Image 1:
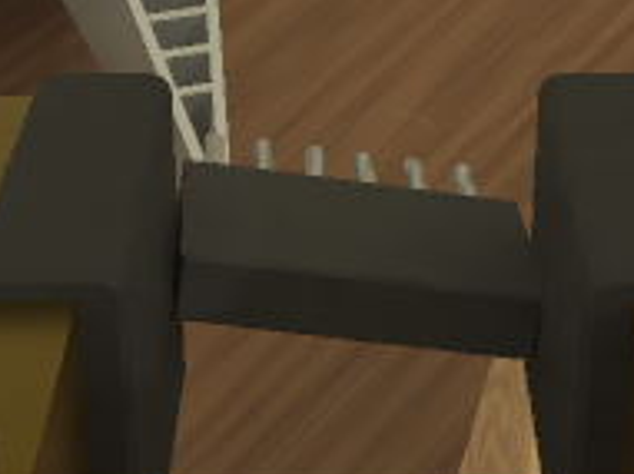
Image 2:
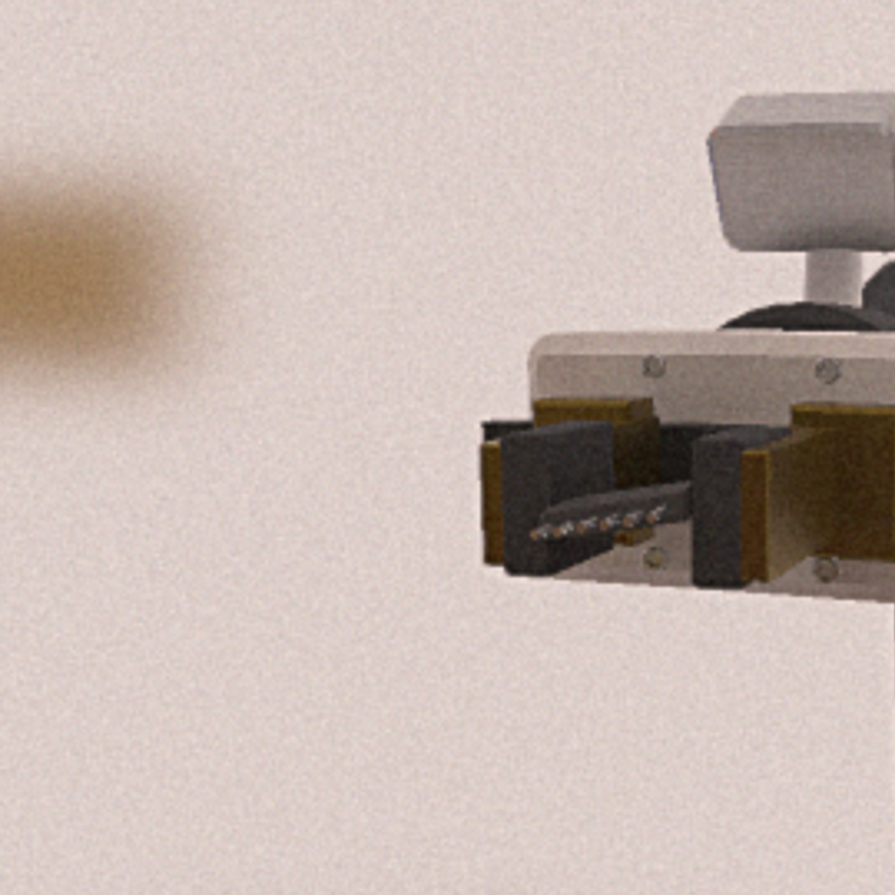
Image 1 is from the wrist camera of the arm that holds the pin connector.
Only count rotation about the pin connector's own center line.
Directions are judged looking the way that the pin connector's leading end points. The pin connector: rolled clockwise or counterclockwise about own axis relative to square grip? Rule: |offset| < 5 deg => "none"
clockwise
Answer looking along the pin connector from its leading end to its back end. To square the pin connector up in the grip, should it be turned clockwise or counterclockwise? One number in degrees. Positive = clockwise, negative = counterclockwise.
9.6
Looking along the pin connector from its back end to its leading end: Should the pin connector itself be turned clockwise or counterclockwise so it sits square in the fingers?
counterclockwise
